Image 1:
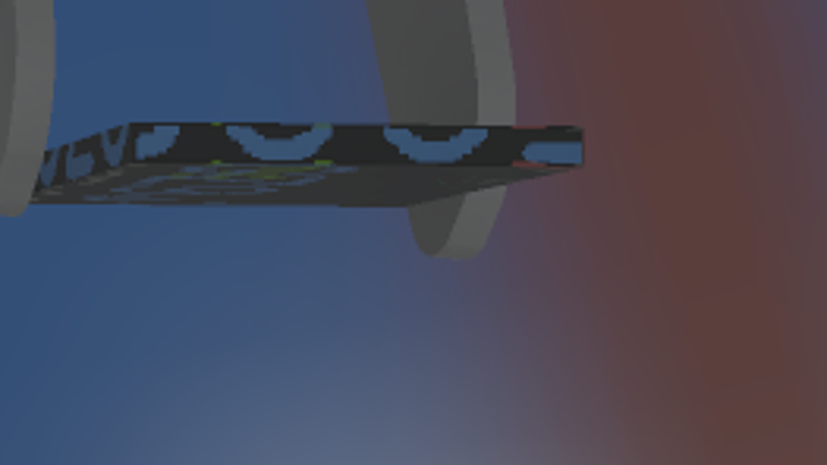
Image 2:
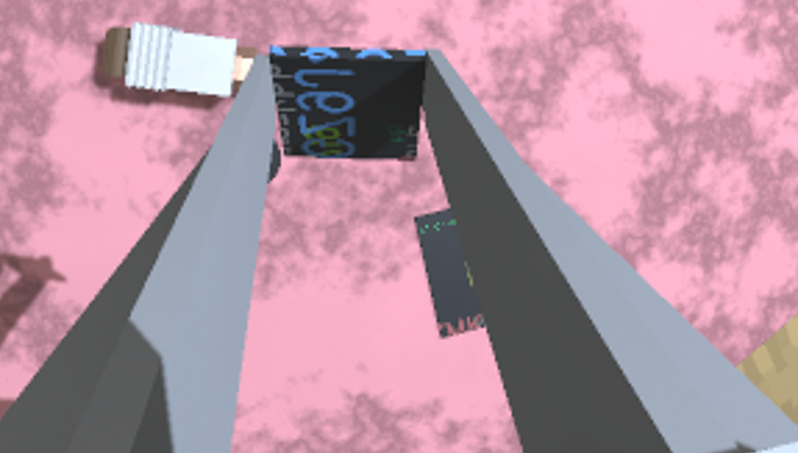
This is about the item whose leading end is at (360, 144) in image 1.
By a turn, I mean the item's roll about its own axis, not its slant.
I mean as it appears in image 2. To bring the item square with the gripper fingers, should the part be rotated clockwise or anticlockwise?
anticlockwise
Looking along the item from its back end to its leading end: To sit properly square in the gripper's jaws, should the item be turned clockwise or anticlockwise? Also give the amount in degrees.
5° anticlockwise
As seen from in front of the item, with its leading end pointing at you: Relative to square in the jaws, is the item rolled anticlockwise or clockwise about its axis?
anticlockwise
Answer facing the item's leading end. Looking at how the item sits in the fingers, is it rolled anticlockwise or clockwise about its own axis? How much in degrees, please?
5° anticlockwise
